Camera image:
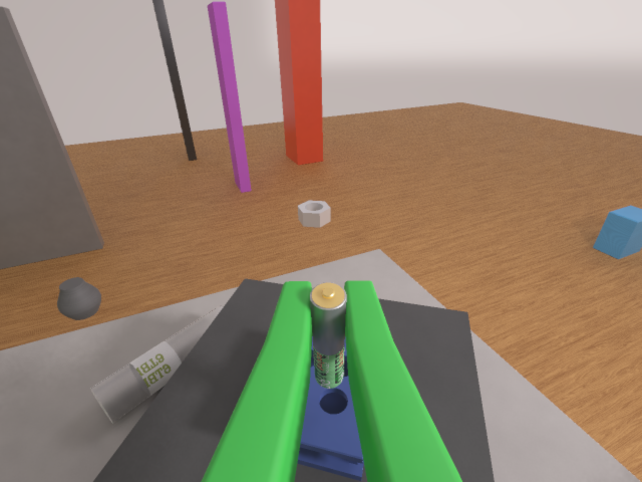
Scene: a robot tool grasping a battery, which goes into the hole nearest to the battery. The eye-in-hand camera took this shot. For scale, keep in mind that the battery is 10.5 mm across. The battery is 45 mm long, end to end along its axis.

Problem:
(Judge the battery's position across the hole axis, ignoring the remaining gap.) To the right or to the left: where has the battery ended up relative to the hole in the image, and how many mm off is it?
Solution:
To the left, 2 mm
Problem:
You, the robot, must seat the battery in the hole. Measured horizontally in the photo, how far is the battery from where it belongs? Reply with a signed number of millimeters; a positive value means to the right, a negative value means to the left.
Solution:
-2 mm
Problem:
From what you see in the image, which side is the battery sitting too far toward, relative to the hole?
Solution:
The left
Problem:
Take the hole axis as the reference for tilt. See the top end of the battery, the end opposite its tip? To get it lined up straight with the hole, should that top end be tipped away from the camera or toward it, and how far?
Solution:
Away from the camera, 9 degrees.
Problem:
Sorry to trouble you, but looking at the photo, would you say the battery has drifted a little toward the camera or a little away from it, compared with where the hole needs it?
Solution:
away
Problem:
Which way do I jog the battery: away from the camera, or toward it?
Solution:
toward
